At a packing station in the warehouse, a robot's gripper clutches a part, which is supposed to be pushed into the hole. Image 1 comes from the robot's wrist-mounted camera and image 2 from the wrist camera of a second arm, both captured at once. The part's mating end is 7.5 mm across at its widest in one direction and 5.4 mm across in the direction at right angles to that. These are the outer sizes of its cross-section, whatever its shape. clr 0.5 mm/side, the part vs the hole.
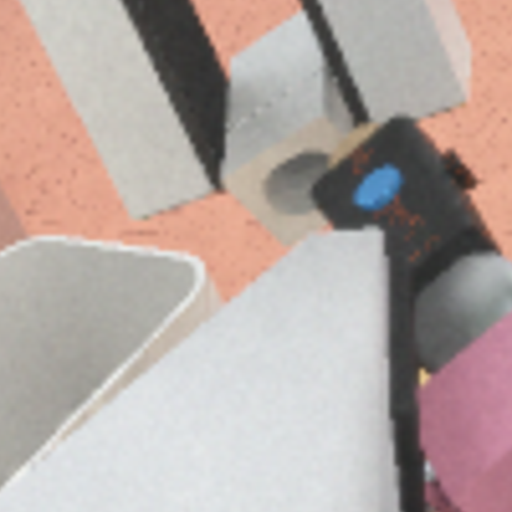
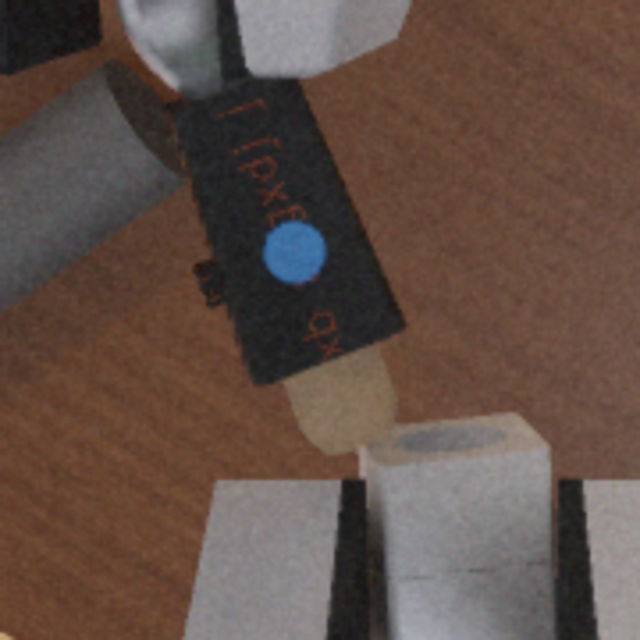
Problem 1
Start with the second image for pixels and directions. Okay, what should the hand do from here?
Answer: Tilt the part's back end 16° right and 2° away from the camera, pivoting on its leading end. Shift the part 6.9 mm right and 1.7 mm away from the camera. Then guide it straight in.
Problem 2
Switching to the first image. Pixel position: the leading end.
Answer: (359, 149)
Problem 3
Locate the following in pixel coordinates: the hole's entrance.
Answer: (304, 183)
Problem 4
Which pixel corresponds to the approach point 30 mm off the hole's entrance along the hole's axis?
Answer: (306, 388)
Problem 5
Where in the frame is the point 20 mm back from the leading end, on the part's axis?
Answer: (421, 240)
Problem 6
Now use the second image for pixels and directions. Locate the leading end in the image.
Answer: (358, 439)
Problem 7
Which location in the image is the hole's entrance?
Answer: (451, 438)
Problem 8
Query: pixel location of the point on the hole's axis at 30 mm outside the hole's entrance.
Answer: (428, 40)
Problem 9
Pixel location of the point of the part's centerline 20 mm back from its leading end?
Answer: (266, 190)
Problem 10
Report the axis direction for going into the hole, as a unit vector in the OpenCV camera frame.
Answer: [0.05, 0.97, 0.22]
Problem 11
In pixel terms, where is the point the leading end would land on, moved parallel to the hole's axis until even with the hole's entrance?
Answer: (359, 450)
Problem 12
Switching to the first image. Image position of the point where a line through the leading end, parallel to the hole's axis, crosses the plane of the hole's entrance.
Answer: (359, 143)
